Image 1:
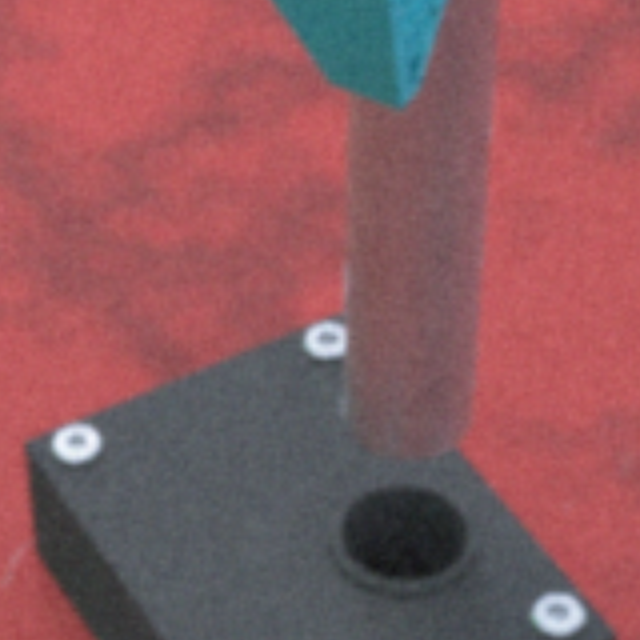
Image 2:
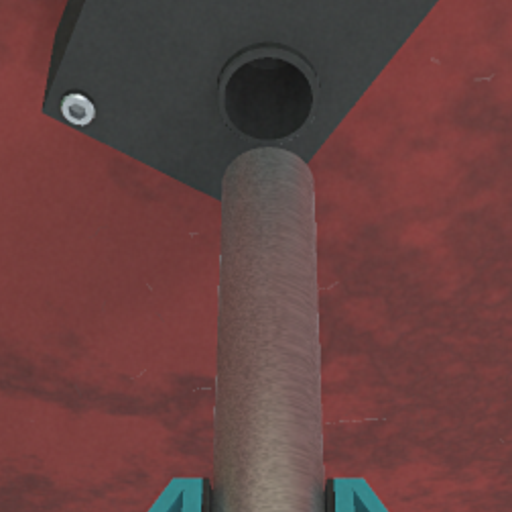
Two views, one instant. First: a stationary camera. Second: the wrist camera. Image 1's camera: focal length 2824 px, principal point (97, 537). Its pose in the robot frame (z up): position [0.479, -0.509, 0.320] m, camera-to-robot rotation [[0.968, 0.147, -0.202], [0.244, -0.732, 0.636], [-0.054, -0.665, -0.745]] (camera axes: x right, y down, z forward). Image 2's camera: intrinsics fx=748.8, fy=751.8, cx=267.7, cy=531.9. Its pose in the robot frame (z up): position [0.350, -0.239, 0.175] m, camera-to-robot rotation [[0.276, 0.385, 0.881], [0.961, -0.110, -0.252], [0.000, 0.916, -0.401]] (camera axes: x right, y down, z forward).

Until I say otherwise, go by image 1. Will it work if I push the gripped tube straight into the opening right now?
Yes. It's lined up and straight, so push it straight in.
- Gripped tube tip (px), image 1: (408, 413)
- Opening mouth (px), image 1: (404, 532)
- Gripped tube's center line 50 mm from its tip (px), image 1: (420, 99)
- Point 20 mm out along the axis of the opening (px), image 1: (408, 426)
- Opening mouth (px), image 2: (268, 100)
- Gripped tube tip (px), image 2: (268, 187)
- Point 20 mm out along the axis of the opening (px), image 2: (268, 178)
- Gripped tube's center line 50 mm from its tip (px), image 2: (268, 432)
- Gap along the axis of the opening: 22.2 mm
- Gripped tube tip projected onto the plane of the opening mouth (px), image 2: (268, 100)
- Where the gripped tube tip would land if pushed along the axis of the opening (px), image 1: (403, 532)
